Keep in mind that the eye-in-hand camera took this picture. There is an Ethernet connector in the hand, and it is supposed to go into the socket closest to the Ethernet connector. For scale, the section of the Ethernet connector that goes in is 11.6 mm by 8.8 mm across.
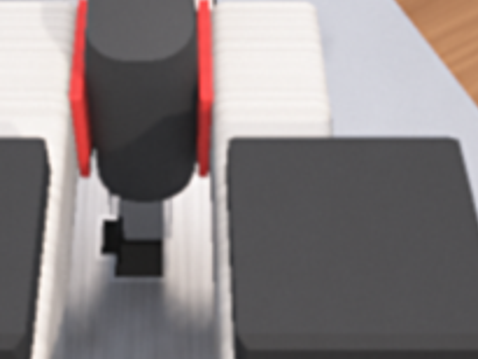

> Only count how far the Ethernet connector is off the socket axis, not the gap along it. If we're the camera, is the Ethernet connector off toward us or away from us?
away from us
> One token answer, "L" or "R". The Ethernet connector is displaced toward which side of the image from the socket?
R
